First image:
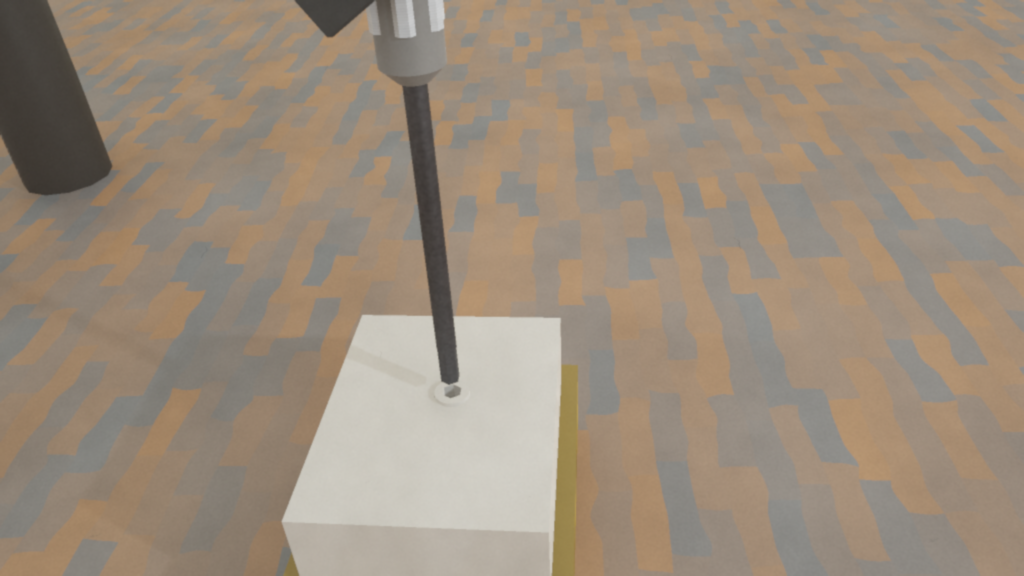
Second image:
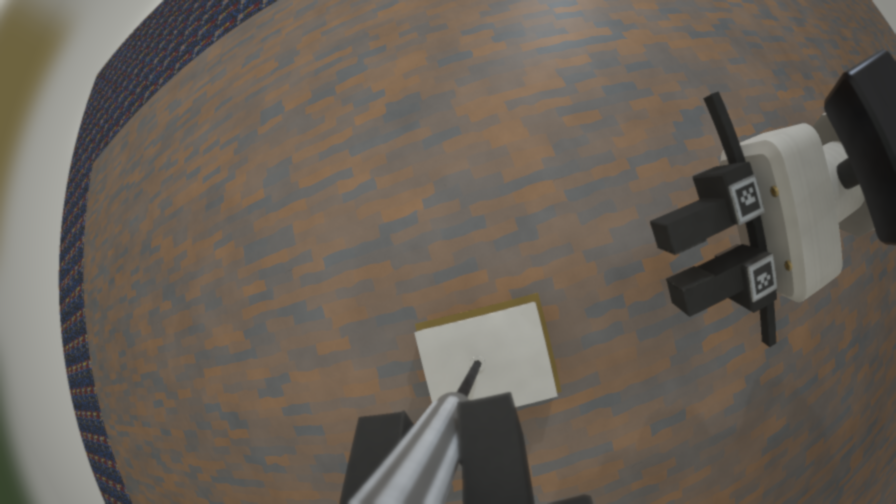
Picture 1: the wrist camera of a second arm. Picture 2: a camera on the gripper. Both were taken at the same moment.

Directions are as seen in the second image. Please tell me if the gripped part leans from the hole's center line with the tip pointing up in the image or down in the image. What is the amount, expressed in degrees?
0.0 degrees
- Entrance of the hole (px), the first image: [451, 391]
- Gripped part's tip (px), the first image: [450, 379]
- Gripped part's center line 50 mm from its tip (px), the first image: [428, 195]
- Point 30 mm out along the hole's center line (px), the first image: [439, 290]
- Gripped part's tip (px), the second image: [476, 365]
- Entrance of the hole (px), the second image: [477, 364]
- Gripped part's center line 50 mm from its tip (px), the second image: [464, 389]
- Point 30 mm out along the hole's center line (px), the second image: [471, 375]
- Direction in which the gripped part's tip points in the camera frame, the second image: [0.18, 0.14, 0.97]
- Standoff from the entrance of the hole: 4 mm
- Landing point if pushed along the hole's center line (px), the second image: [477, 364]
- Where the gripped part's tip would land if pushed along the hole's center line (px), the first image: [451, 391]
